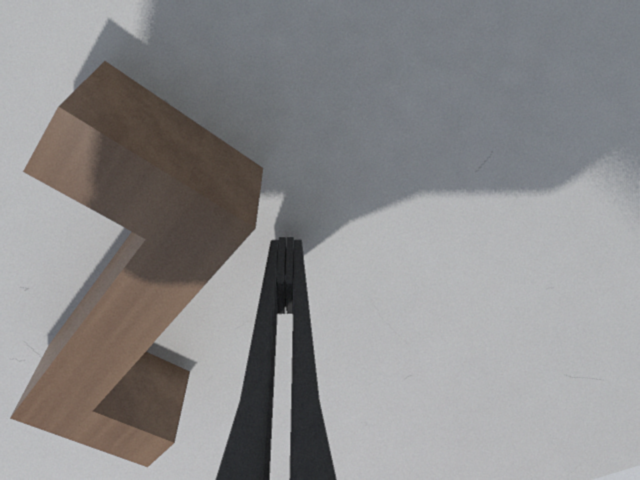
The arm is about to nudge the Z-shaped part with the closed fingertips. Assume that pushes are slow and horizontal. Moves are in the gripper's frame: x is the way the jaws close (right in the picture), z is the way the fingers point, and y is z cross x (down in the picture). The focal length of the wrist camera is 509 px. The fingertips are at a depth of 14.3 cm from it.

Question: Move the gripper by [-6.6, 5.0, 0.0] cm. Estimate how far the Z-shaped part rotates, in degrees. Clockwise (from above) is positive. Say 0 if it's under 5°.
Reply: 14

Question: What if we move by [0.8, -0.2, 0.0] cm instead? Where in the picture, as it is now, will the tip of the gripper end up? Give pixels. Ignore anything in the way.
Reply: [313, 245]
